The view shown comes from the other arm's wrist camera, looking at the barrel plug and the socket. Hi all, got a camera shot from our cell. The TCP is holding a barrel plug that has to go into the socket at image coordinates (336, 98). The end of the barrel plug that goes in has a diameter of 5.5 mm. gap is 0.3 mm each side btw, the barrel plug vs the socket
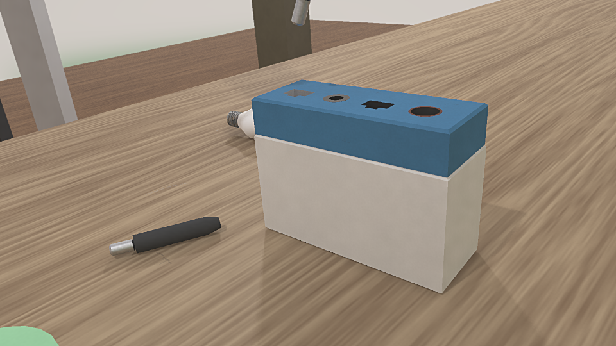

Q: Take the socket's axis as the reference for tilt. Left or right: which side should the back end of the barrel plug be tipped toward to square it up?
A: Left
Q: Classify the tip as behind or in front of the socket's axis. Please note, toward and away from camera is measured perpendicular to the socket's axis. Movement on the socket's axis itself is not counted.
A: Behind
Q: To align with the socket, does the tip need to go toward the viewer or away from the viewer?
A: Toward
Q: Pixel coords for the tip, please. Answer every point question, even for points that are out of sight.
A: (297, 24)
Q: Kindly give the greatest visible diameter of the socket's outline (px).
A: 14 px
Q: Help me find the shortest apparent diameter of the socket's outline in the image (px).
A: 4 px
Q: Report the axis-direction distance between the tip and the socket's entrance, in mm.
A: 29.8 mm
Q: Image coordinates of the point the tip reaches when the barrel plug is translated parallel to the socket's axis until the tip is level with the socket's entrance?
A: (302, 95)
